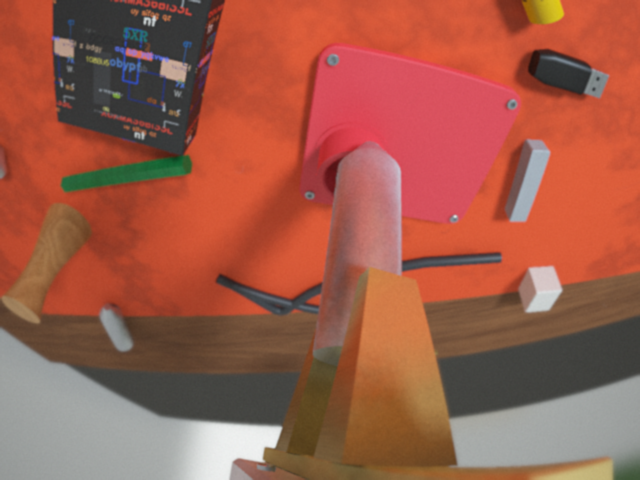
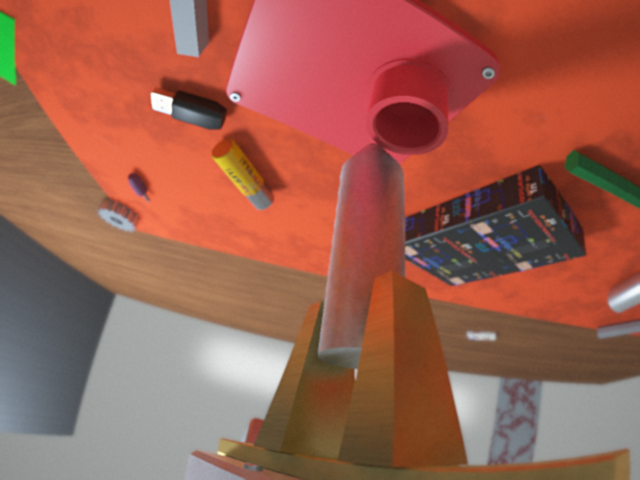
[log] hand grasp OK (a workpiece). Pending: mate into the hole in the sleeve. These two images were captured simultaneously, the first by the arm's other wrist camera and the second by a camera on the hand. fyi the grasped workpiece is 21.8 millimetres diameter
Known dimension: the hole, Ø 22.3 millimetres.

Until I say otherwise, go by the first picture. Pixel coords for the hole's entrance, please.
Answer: [352, 180]
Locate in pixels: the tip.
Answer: [370, 148]
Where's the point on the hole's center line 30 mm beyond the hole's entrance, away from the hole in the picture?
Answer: [351, 235]
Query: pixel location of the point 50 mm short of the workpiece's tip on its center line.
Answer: [363, 266]
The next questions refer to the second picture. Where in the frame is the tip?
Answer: [373, 150]
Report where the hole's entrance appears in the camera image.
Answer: [406, 127]
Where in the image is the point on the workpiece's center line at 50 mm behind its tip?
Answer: [367, 268]
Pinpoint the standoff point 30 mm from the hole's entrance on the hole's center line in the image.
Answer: [398, 199]
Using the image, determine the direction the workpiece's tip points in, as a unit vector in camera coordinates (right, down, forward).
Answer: [0.12, -0.83, 0.54]
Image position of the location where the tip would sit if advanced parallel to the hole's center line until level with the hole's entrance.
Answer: [373, 148]
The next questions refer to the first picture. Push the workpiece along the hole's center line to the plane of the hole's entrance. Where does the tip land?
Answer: [370, 147]
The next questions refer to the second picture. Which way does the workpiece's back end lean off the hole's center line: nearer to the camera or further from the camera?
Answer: nearer
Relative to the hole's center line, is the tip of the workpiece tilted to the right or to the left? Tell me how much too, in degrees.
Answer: left, 6 degrees
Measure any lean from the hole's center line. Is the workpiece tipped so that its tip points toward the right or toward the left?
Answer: Its tip points toward the left.
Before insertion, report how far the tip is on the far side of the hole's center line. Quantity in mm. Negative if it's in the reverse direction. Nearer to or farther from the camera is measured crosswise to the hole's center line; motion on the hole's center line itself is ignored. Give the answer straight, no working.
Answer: 13.6
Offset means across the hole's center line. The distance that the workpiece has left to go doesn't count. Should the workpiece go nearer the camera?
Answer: Yes
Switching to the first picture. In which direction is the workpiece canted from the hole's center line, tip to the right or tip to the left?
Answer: right
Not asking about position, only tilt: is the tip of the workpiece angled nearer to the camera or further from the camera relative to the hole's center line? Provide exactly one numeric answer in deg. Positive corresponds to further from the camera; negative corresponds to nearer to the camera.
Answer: -8
